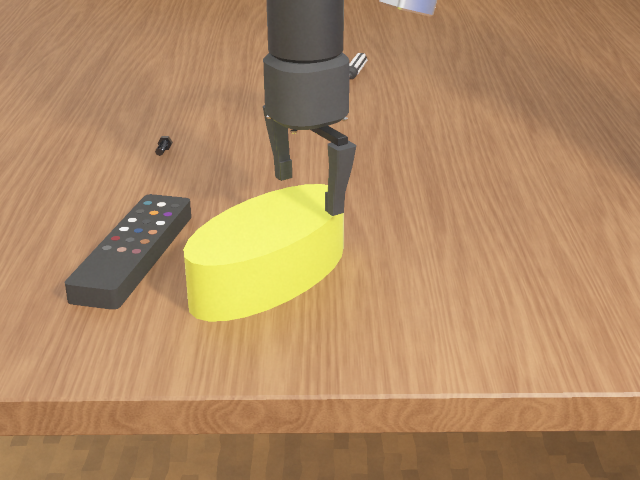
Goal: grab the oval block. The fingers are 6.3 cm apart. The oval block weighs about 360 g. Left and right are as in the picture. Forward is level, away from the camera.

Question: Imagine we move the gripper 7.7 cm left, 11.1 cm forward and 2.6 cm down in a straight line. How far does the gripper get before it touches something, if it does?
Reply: About 4.0 cm
